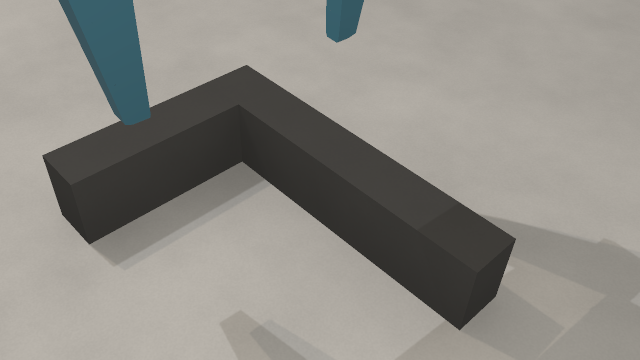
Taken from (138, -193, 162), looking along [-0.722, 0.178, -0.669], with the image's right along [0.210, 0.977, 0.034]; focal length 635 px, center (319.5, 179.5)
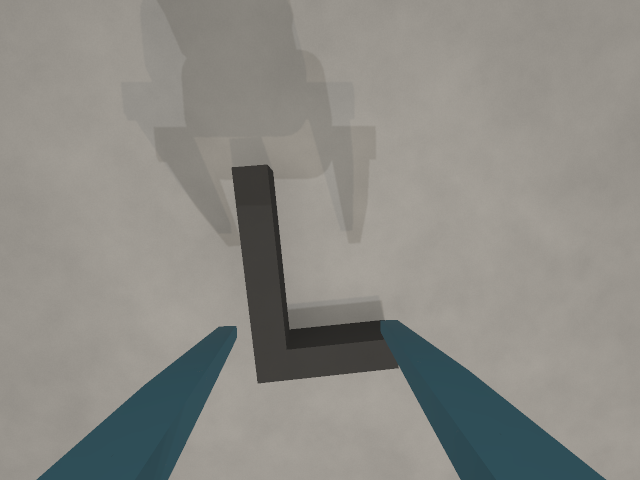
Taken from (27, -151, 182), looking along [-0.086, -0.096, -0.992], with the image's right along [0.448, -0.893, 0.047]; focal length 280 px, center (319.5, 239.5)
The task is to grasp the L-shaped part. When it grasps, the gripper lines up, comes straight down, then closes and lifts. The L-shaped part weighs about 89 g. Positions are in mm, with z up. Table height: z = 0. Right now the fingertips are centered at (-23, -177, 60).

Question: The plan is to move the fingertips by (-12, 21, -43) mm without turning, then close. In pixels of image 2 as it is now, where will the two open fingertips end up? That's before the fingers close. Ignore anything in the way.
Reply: (213, 301) and (322, 297)

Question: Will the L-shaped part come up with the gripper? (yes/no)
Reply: yes

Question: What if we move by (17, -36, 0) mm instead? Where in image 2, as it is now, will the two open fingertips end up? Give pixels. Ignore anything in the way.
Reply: (324, 332) and (463, 326)

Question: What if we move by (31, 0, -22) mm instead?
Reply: (272, 261) and (396, 257)

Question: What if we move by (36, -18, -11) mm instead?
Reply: (307, 272) and (440, 268)

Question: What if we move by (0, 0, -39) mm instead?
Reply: (253, 302) and (363, 298)

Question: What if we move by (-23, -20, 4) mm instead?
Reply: (253, 397) and (396, 390)

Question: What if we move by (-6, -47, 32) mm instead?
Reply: (328, 440) and (507, 430)

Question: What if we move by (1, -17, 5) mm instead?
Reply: (271, 349) and (418, 343)
